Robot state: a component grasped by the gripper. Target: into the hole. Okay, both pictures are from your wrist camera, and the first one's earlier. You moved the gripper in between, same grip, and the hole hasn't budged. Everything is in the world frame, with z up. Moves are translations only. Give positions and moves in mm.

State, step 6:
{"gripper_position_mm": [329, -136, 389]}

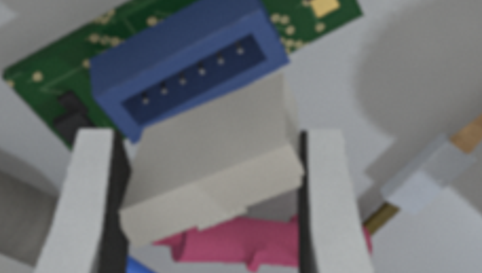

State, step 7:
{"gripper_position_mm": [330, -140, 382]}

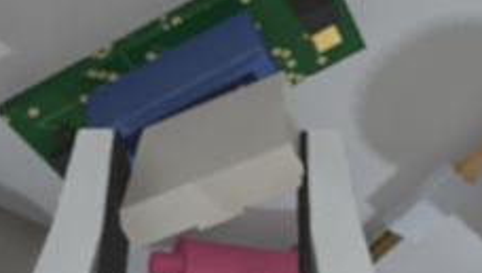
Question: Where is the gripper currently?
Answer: [330, -140, 382]
